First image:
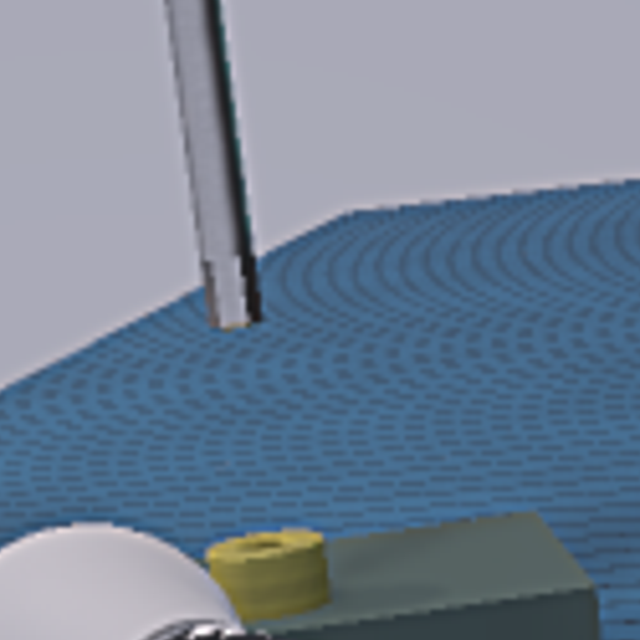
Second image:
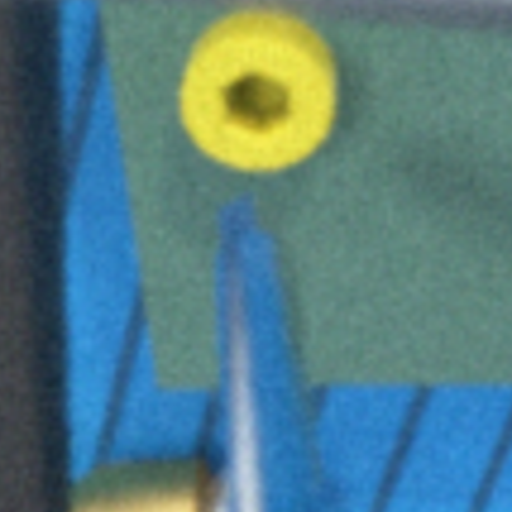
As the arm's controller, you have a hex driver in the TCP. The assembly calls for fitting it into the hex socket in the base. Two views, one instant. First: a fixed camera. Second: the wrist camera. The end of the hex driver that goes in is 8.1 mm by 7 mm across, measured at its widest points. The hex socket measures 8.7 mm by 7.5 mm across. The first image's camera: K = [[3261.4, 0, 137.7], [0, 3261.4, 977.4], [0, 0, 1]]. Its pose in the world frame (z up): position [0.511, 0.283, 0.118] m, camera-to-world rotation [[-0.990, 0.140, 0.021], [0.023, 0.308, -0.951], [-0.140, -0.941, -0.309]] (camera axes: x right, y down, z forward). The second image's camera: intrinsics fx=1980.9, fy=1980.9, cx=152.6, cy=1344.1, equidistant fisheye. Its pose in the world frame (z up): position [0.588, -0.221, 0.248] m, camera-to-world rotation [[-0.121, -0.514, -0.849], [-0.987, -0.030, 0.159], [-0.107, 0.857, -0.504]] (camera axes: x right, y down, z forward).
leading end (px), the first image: (236, 328)
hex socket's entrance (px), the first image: (265, 543)
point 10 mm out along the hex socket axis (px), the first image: (256, 476)
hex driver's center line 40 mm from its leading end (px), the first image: (199, 47)
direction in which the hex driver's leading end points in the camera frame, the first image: [0.14, 0.97, 0.20]
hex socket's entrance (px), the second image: (256, 106)
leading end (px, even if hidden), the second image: (251, 224)
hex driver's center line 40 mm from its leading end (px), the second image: (268, 422)
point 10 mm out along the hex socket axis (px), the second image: (250, 140)
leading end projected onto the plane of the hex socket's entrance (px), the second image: (270, 106)
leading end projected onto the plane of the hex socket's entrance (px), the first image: (264, 541)

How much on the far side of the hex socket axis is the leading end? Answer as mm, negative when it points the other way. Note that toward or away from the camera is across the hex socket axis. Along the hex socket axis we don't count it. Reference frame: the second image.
-0.4

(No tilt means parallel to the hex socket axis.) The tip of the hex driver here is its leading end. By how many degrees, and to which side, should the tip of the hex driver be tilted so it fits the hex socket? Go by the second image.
6° to the right

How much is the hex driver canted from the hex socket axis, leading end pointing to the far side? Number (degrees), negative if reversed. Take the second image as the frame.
1

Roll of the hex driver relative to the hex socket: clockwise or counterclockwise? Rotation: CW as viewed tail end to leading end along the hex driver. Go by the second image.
clockwise

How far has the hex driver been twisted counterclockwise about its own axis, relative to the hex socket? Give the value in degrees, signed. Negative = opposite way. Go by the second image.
-7
